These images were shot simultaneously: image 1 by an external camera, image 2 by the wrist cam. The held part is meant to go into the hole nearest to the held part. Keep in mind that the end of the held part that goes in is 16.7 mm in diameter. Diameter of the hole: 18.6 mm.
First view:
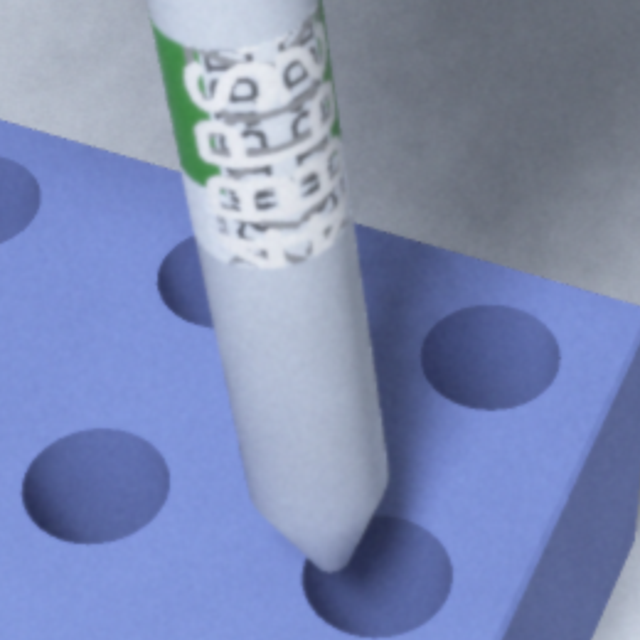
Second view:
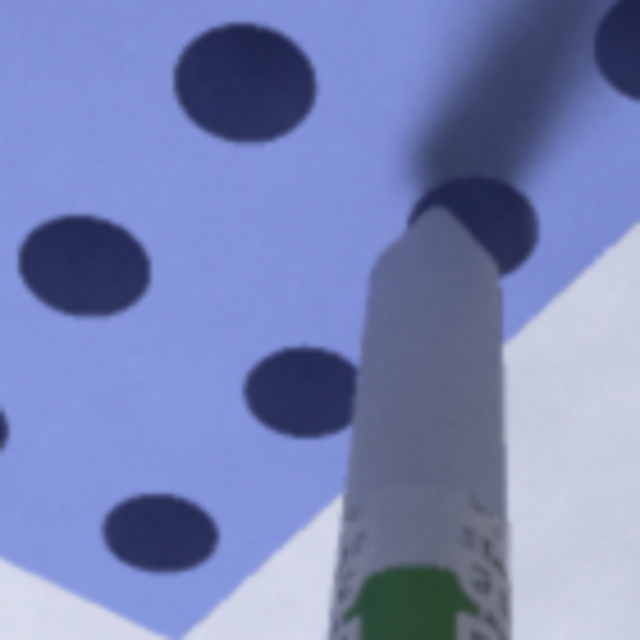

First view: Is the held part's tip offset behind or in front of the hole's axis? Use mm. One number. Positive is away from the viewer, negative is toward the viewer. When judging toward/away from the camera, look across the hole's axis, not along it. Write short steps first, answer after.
The first view: leading end at (331, 558), hole at (377, 575)
The second view: leading end at (437, 220), hole at (472, 231)
Let g be the gap along the axis, d the offset away from the first view's camera, and s the offset to the right in the first view
s ≈ -5.4 mm
In the first view it looks 2.4 mm out along the axis: 0.59 g + 0.81 d + 0.01 s = 2.4
In the second view it looks -1.8 mm out along the axis: 0.62 g - 0.75 d + 0.24 s = -1.8
Solving: g = 1.5 mm, d = 1.9 mm
Answer: 1.9
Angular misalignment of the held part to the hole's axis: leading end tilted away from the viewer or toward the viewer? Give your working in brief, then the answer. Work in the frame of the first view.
Leading end at (331, 558)
50 mm back along its center line: (280, 264)
If it were straight, that would be at (313, 281)
The difference has a component of 20.5 px away from the viewer
At about 6.82 px/mm, that's 20.5 / 6.82 = 3.0 mm
Its back end leans asin(3.0 / 50) = 3° that way, so its leading end points toward the viewer
Answer: toward
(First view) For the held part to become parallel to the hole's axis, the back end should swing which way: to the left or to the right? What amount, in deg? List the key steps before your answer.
Leading end at (331, 558)
50 mm back along its center line: (280, 264)
If it were straight, that would be at (313, 281)
The difference has a component of 31.7 px to the left
At about 9.36 px/mm, that's 31.7 / 9.36 = 3.4 mm
Its back end leans asin(3.4 / 50) = 4° that way, so its leading end points to the right
Answer: right, 4 degrees
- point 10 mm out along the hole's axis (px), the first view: (375, 526)
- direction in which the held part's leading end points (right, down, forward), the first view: [0.04, 0.68, 0.74]
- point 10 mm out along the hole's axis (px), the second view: (476, 279)
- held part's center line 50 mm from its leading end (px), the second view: (426, 493)
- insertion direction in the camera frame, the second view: [-0.01, -0.48, 0.88]
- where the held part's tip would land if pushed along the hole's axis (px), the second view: (437, 213)
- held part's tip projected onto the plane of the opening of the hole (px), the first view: (332, 565)
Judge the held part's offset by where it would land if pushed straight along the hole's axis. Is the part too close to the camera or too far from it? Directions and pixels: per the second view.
Too close
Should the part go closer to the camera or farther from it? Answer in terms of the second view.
Farther
